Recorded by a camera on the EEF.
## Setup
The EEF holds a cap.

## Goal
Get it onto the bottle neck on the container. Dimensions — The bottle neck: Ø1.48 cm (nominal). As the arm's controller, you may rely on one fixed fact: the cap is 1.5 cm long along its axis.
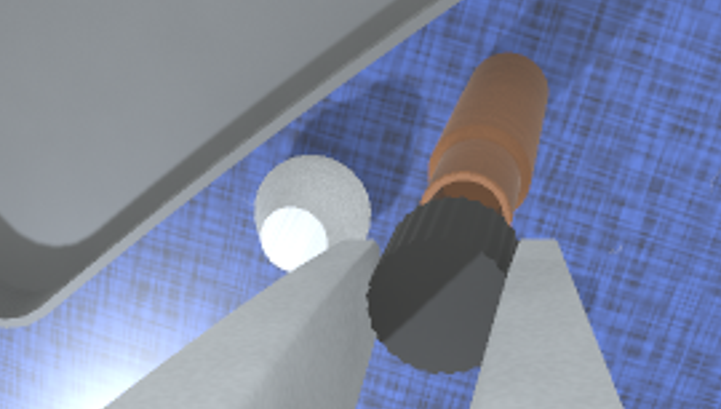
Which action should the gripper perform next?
Move the cap 0.0007 m to the left and 0.0013 m away from the viewer. Then slide it straight on.
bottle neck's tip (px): [465, 216]
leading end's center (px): [455, 261]
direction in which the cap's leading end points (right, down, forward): [0.00, -0.42, 0.91]
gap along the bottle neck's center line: 0.0205 m
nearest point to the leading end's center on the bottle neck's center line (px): [447, 268]
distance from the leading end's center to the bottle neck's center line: 0.0015 m
